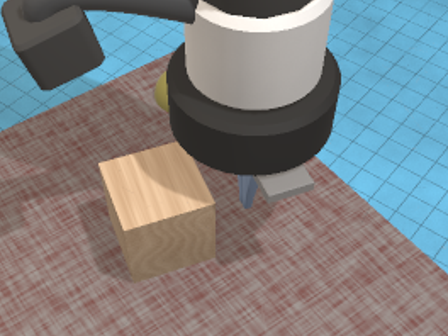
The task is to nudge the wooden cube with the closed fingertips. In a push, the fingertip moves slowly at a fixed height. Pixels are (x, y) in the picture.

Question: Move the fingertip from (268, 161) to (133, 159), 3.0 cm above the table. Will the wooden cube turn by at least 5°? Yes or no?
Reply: Yes
